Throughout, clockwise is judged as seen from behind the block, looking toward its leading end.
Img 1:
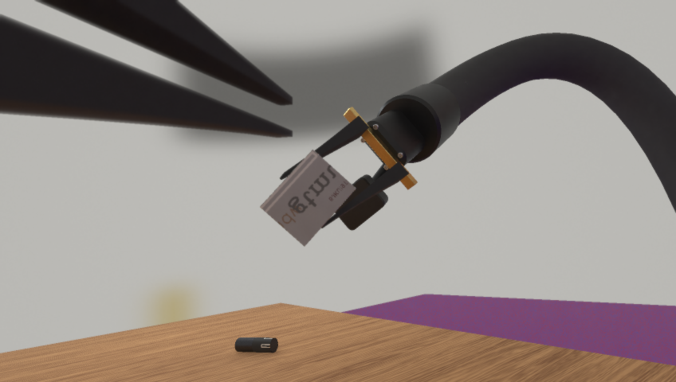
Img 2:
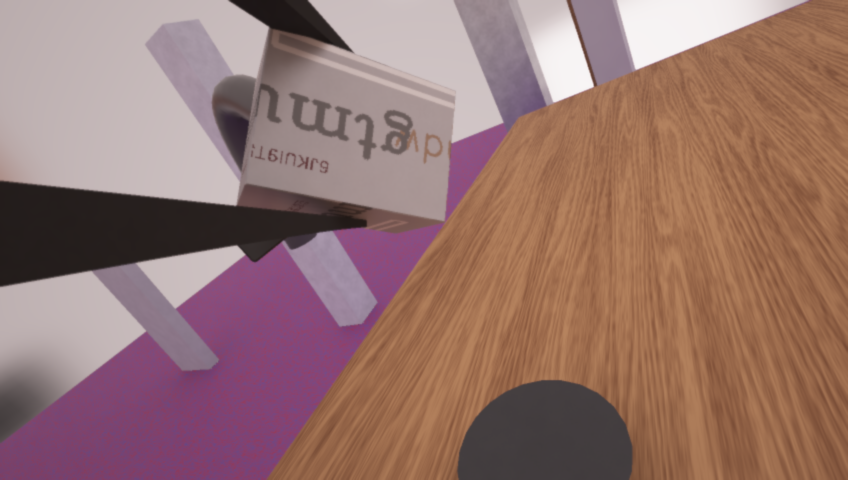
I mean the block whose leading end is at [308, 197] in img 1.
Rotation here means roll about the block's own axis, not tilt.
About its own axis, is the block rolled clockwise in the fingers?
yes
